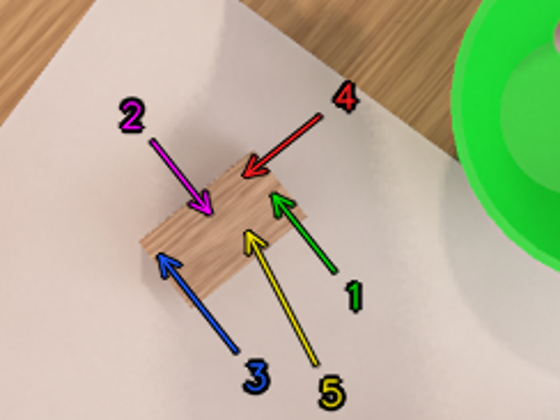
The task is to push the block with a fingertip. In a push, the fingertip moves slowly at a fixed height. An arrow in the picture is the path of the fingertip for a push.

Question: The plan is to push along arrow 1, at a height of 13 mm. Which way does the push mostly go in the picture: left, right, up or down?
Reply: up

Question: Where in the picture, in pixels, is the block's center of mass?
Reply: (221, 228)

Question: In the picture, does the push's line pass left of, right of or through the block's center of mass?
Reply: Right of it

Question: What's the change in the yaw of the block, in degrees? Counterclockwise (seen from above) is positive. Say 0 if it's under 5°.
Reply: 29
